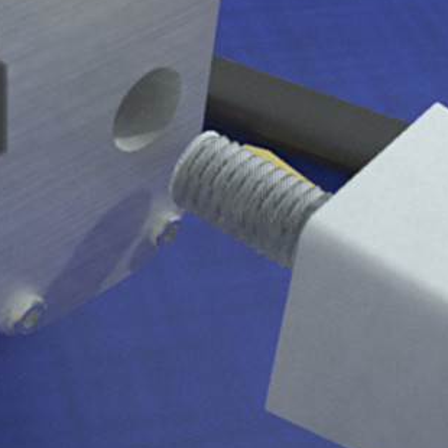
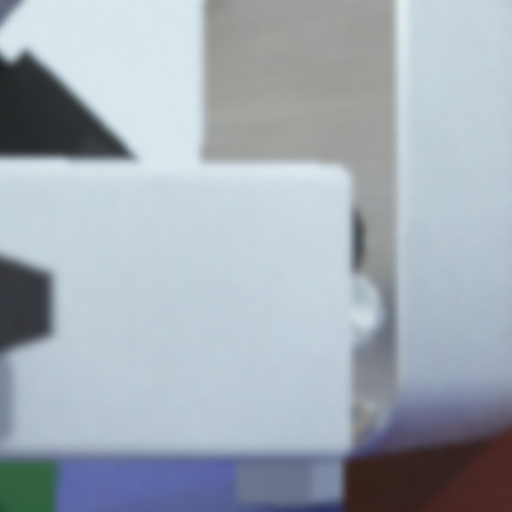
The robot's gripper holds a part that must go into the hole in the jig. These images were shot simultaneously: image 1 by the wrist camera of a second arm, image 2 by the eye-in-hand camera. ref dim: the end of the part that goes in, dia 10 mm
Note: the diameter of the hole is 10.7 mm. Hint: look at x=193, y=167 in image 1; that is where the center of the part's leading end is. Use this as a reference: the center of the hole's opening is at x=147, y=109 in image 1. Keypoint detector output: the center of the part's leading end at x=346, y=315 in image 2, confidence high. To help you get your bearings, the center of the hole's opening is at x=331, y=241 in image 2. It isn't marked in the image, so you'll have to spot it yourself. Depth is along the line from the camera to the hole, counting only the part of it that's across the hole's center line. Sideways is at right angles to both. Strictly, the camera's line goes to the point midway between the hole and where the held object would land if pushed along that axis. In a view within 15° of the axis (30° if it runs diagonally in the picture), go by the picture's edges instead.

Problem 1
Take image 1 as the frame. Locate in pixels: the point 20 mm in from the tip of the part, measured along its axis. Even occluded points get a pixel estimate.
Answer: x=338, y=248
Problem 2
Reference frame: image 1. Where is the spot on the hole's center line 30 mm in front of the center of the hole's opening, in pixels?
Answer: x=358, y=254
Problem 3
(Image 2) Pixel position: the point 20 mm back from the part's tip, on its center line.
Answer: x=240, y=313
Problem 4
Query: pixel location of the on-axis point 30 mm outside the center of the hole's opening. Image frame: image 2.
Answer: x=137, y=226
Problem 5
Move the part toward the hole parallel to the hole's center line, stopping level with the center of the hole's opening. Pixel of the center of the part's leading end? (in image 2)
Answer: x=364, y=315
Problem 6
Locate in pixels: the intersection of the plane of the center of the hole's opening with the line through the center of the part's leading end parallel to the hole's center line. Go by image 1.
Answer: x=172, y=152
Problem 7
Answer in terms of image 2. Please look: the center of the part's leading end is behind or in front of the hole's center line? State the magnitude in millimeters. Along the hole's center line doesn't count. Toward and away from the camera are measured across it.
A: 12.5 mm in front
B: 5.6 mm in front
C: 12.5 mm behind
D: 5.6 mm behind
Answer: B
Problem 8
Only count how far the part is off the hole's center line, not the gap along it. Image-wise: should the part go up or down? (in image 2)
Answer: Up
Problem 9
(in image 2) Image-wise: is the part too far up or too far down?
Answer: Too far down
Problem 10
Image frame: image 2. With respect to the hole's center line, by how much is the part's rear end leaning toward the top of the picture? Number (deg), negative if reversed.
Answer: 1
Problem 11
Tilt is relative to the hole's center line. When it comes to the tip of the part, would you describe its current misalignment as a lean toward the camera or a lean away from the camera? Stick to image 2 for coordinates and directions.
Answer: Away
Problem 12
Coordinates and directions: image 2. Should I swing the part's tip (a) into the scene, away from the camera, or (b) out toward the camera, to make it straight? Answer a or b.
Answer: b
